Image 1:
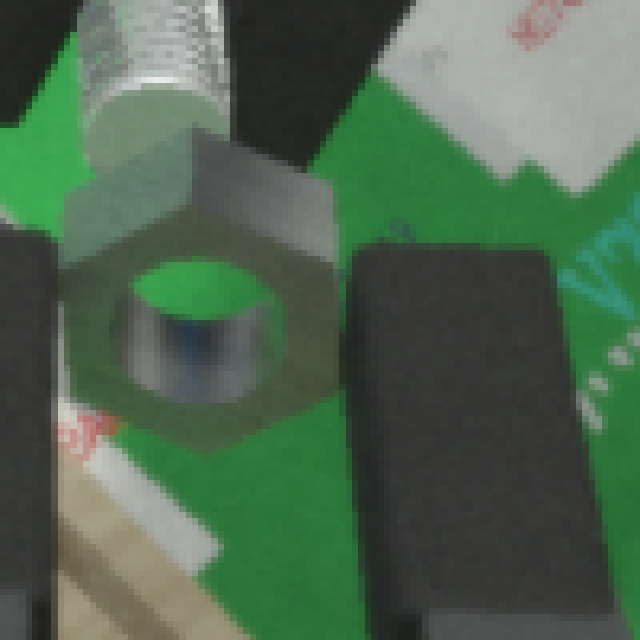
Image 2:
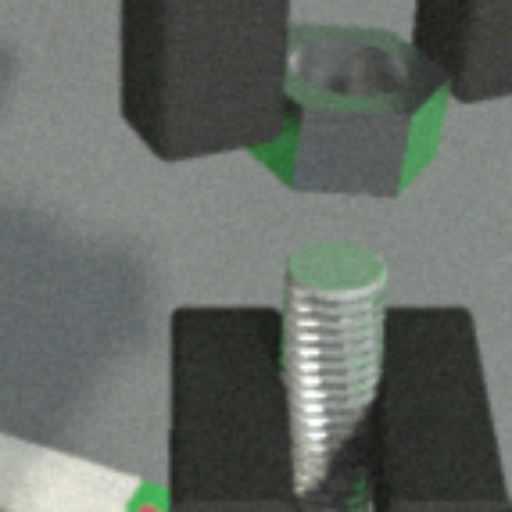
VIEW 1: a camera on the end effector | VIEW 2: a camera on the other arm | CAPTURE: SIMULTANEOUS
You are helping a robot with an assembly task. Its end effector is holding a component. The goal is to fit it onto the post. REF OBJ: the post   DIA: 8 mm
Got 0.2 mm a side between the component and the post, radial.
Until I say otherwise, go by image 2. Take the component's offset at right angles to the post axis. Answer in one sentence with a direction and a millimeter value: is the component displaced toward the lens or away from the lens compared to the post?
It is displaced 2.5 mm toward the lens.
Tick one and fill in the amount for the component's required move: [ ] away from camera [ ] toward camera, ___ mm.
Away from camera, 2.5 mm
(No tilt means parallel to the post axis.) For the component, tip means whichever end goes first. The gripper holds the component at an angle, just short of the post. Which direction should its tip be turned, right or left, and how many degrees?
Right, 6 degrees
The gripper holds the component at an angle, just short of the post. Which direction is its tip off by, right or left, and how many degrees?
Left, 6 degrees
